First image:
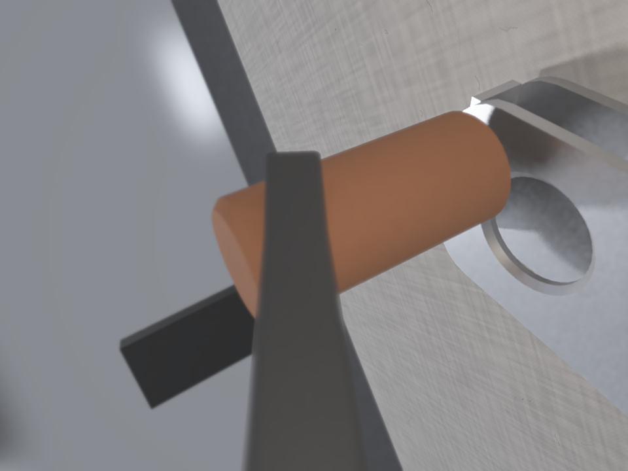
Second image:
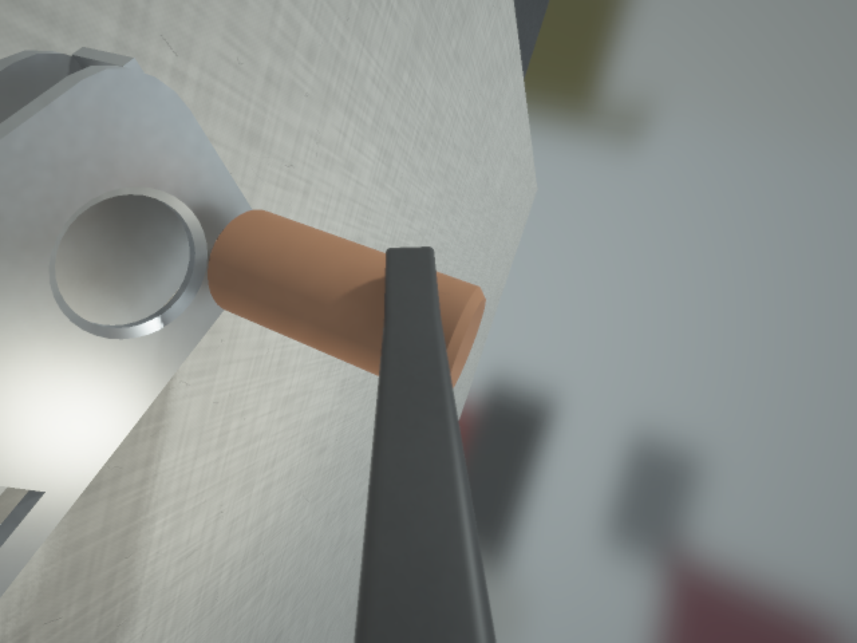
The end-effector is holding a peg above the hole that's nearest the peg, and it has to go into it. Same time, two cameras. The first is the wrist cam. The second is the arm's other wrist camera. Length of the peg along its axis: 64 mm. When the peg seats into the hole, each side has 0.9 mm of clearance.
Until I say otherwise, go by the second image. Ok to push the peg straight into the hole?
No. Tilt the peg's tail end 3° toward the viewer, pivoting on its tip. Shift the peg 10.2 mm toward the bottom of the picture and 20.3 mm toward the viewer. Then slide it straight in.
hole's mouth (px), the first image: (530, 235)
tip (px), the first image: (469, 165)
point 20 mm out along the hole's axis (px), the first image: (471, 269)
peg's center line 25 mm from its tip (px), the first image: (389, 200)
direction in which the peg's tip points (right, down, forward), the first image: [0.86, -0.38, 0.34]
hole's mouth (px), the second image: (142, 266)
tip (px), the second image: (245, 260)
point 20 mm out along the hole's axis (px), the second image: (211, 294)
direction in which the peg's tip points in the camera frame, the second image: [-0.91, -0.35, 0.22]
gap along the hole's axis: 7.0 mm
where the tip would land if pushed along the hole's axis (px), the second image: (224, 252)
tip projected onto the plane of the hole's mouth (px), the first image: (490, 155)
